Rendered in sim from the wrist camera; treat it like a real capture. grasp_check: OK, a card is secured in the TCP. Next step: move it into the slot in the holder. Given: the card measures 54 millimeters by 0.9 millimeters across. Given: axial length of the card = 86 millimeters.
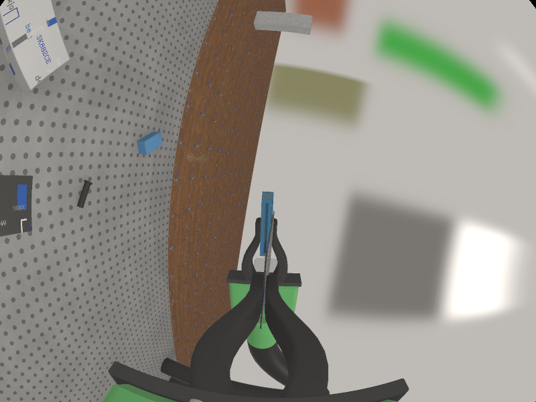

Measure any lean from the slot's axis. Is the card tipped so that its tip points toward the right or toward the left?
Its tip points toward the right.
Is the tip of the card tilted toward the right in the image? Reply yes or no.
yes
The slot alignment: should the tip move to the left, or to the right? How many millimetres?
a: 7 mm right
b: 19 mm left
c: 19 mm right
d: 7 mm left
d
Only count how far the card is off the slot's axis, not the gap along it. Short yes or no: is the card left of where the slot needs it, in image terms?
No
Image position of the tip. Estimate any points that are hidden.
[271, 238]
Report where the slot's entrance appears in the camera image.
[265, 229]
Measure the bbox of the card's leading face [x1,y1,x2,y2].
[269, 212, 274, 262]
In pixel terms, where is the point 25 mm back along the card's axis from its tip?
[270, 250]
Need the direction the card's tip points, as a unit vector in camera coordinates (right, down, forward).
[0.08, -0.23, 0.97]
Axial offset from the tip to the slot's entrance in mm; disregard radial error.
Unclear at this size: about 7 to 30 mm. A closer look would help.
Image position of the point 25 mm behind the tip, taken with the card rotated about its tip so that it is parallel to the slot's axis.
[271, 250]
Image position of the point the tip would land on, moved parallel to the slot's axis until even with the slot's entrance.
[272, 229]
